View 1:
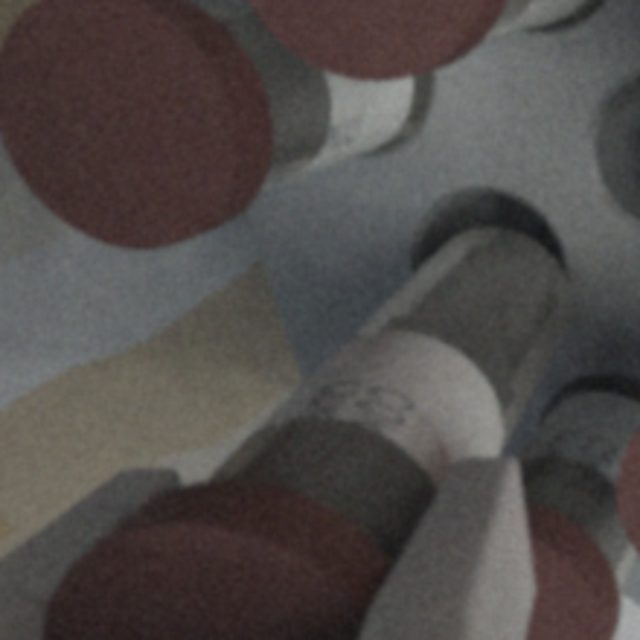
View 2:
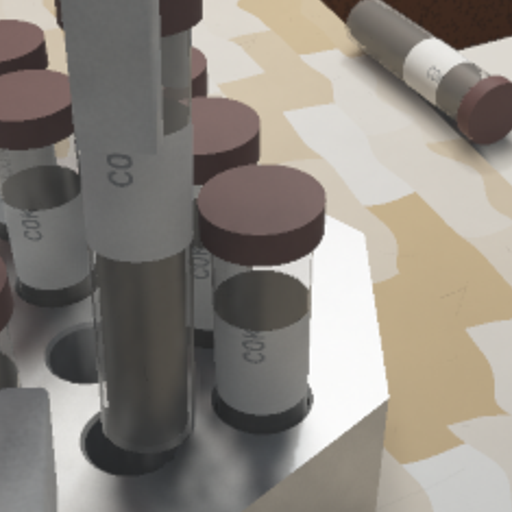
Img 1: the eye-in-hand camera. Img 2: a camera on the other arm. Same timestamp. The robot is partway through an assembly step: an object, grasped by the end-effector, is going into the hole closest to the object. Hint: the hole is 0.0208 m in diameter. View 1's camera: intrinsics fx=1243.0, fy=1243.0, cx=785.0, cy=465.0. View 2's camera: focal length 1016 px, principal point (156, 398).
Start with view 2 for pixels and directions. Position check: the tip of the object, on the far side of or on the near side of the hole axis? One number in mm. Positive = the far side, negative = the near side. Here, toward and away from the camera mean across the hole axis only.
1
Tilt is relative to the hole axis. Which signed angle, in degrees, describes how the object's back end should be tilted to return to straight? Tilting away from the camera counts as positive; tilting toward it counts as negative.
-6°
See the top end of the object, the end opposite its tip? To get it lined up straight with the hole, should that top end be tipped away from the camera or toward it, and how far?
Toward the camera, 6 degrees.
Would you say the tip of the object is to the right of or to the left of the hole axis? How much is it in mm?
Right, 4 mm
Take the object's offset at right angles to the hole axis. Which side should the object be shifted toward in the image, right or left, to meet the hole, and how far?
Left, 4 mm
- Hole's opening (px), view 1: (489, 267)
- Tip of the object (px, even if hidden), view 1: (499, 297)
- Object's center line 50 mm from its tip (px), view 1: (396, 435)
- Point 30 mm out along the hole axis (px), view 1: (404, 329)
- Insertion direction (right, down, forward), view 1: [0.12, -0.39, 0.91]
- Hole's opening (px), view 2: (131, 437)
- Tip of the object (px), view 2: (148, 426)
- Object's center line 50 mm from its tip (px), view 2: (139, 218)
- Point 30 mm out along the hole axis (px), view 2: (117, 331)
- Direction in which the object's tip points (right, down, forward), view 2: [0.03, 0.79, 0.61]
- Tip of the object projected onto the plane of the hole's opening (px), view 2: (149, 433)
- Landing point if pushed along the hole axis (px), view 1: (504, 293)
